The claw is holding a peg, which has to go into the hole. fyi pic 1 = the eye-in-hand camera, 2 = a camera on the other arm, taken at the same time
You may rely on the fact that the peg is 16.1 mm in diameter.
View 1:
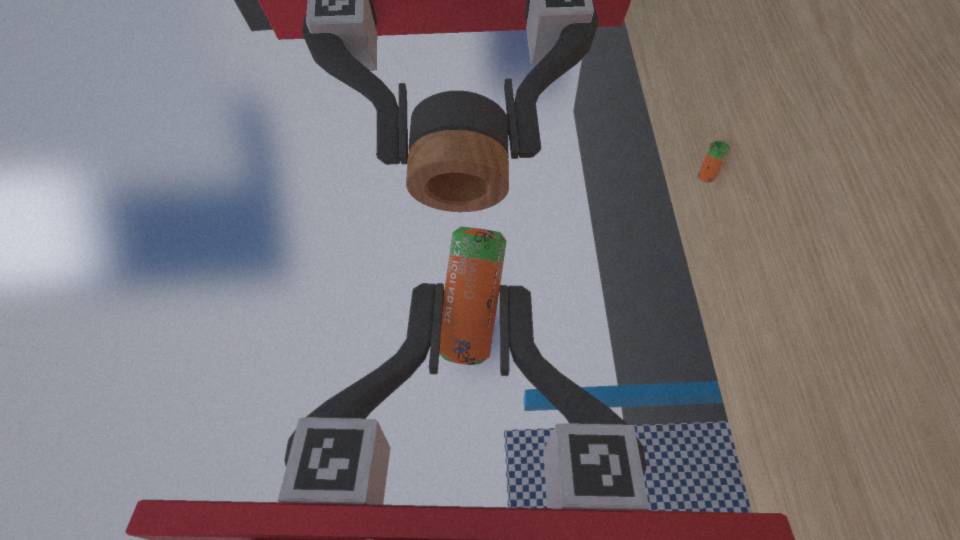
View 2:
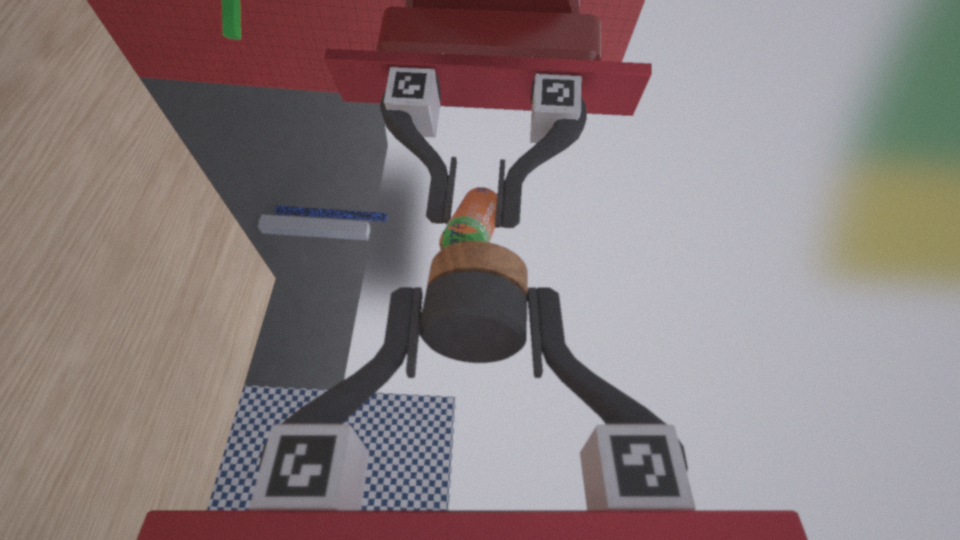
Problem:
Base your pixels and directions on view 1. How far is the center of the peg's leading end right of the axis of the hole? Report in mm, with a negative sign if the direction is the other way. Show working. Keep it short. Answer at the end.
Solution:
Tip at (480, 229), hole at (457, 190)
Gap along the axis ≈ 11.2 mm
Pushed straight in, it lands at (481, 195)
Its miss has a component of 23.7 px right
Scale that way ≈ 3.38 px/mm
Offset = 23.7 / 3.38 = 7.0 mm
Answer: 7.0
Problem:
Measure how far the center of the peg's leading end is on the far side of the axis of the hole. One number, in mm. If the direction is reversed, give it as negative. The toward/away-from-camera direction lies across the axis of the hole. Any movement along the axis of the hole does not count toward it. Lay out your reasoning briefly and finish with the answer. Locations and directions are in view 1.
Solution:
View 1: tip at (480, 229), hole at (457, 190)
View 2: tip at (460, 249), hole at (479, 272)
Let g be the gap along the axis, d the offset away from view 1's camera, and s the offset to the right in view 1
s ≈ 7.0 mm
In view 1 it looks 11.0 mm out along the axis: 0.88 g + 0.48 d - 0.01 s = 11.0
In view 2 it looks 7.0 mm out along the axis: 0.8 g - 0.6 d - 0.05 s = 7.0
Solving: g = 11.2 mm, d = 2.6 mm
Answer: 2.6
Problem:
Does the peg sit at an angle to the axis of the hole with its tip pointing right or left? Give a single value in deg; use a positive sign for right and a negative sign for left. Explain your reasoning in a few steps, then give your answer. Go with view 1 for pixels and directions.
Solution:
Tip at (480, 229)
30 mm back along its center line: (466, 330)
If it were straight, that would be at (478, 331)
The difference has a component of 12.2 px left
At about 3.54 px/mm, that's 12.2 / 3.54 = 3.4 mm
Its tail end leans asin(3.4 / 30) = 7° that way, so its tip points right
Answer: 7
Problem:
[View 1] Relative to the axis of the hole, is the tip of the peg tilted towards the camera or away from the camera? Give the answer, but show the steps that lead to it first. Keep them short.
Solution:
If it were straight, the peg would be seen about 66° from end-on
It's seen about 87° from end-on
Its tail end leans 87 - 66 = 21° away from the camera, so its tip points towards the camera
Answer: Towards
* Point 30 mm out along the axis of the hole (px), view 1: (454, 288)
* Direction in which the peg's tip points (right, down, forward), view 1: [0.14, -0.99, -0.05]
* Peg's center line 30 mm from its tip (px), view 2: (479, 212)
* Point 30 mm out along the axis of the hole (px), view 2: (486, 203)
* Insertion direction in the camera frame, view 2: [-0.08, 0.80, -0.60]
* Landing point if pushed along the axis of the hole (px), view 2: (457, 276)
